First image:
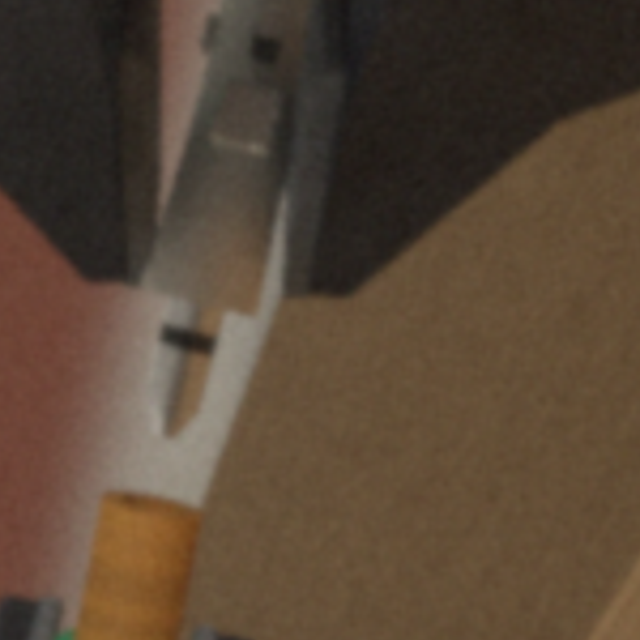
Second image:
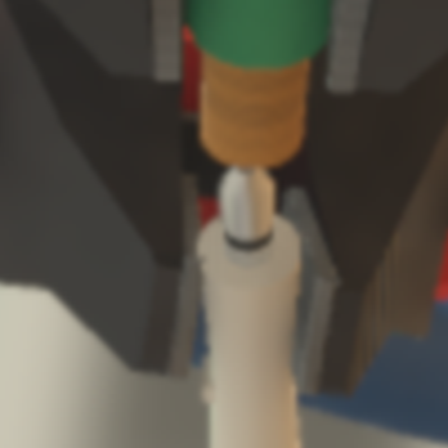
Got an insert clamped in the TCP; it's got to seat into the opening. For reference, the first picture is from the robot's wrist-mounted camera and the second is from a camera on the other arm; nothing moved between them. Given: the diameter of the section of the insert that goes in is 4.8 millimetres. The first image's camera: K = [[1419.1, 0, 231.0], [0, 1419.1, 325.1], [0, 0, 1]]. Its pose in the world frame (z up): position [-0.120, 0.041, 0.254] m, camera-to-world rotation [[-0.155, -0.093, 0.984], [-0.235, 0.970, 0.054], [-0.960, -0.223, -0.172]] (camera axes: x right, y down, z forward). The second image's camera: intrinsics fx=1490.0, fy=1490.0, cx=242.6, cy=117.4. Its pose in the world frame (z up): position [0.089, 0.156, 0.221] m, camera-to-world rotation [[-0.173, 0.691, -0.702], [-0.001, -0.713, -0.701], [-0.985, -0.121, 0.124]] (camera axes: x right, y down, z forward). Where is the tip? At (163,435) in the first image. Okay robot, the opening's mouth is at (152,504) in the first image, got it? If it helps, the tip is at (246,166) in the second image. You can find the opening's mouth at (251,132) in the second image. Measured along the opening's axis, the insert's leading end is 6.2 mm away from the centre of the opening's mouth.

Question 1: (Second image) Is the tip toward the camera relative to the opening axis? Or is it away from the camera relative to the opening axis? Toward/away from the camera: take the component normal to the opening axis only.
away
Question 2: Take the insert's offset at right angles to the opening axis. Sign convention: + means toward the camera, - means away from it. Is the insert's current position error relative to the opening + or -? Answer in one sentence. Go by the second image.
The error is -.
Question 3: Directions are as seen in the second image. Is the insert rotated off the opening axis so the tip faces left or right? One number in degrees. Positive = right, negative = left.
-4
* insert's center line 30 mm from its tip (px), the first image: (256,83)
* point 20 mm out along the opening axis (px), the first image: (198,272)
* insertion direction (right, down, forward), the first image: [-0.19, 0.98, 0.06]
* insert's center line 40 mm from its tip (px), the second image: (254,417)
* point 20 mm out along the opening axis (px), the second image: (242,276)
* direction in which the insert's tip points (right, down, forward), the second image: [-0.02, -0.71, -0.70]
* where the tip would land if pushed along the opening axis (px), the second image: (249,118)
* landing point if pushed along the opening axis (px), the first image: (149,507)
